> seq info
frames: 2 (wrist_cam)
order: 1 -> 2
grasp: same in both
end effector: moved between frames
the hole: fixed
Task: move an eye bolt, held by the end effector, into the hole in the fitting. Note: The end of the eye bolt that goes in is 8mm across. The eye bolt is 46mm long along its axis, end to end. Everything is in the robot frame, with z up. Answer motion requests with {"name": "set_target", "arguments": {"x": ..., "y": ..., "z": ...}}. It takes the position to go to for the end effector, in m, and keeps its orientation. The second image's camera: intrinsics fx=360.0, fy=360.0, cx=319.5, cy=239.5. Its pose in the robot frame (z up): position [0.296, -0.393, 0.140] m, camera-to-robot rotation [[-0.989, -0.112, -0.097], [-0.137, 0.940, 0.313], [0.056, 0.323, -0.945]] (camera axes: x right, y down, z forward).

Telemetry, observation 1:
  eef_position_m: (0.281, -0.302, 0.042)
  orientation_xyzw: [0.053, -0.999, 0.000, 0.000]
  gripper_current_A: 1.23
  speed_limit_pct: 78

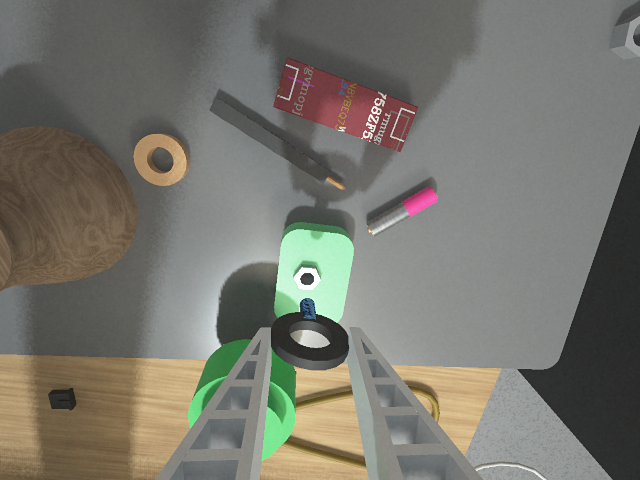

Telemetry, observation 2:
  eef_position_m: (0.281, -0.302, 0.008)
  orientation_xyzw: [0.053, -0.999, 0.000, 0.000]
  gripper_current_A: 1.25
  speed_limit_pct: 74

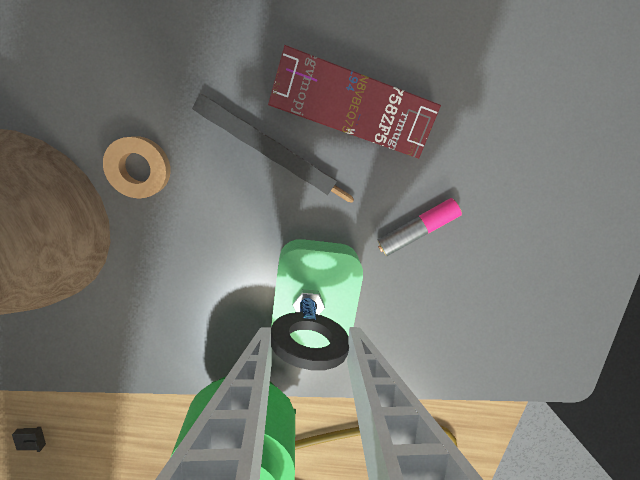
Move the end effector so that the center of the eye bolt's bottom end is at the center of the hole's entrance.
{"name": "set_target", "arguments": {"x": 0.280, "y": -0.301, "z": 0.008}}
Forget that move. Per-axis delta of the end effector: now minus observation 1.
(0.000, 0.000, -0.034)
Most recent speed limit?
74%
